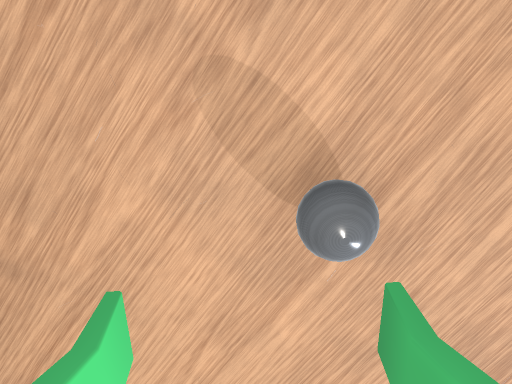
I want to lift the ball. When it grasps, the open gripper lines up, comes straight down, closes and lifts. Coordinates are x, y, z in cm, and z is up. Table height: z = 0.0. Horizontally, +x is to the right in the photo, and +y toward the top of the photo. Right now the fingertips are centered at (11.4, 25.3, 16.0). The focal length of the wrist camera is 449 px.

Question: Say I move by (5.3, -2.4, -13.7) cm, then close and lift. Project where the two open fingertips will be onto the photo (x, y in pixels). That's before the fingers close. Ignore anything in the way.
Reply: (285, 192) and (402, 188)

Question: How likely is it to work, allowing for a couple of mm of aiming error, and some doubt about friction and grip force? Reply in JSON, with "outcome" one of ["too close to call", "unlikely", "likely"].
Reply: {"outcome": "too close to call"}

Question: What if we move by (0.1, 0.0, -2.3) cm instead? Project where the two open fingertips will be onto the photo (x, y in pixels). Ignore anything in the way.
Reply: (149, 275) and (363, 268)

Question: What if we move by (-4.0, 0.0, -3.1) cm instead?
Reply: (26, 263) and (231, 256)

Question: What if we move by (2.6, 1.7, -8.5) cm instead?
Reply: (234, 153) and (391, 149)

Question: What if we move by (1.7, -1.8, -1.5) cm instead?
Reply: (200, 339) and (414, 332)

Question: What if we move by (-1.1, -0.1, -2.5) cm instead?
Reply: (112, 275) and (324, 268)

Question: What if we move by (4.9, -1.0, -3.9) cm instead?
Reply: (298, 271) and (485, 265)
